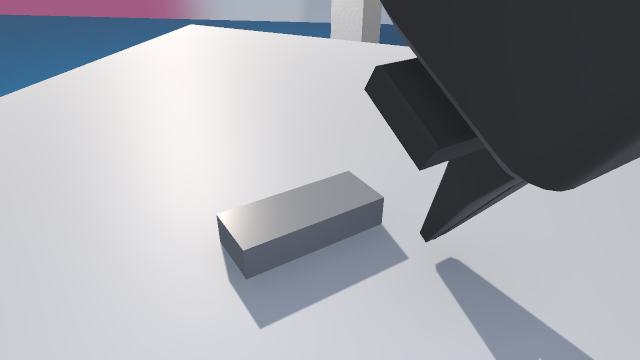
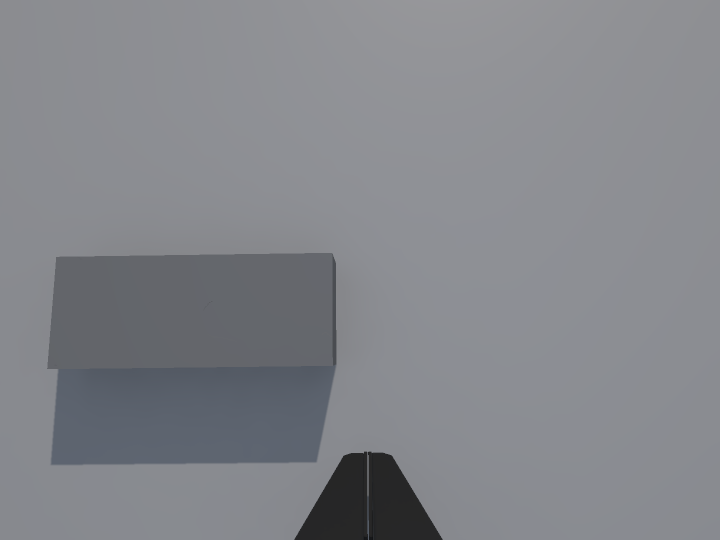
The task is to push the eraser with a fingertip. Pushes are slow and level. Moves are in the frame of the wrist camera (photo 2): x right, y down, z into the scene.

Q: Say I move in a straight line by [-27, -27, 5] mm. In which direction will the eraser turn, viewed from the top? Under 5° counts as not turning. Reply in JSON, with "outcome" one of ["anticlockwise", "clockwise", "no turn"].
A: {"outcome": "anticlockwise"}
